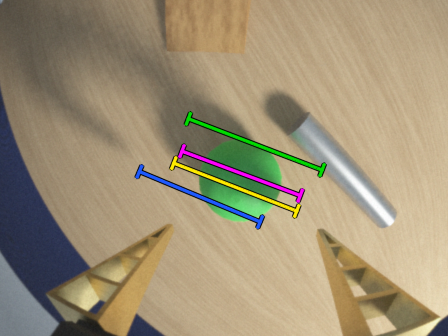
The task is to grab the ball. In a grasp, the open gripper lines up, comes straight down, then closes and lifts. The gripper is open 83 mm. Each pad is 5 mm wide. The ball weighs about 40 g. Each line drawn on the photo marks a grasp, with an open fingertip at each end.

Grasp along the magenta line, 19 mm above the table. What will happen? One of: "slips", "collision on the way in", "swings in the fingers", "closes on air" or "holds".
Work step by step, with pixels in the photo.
Open fingertips: [182, 151] and [300, 195]
Way in: clear.
The fingers overlap it by 32 mm from their tips.
Width at the pads: 49 mm
Once gripped, the pads press on it head-on.
Weight: about 40 g
Center of mass: [240, 180], 2 mm horizontally from the middle of where it's gripped
The pads can hold that.
Answer: holds
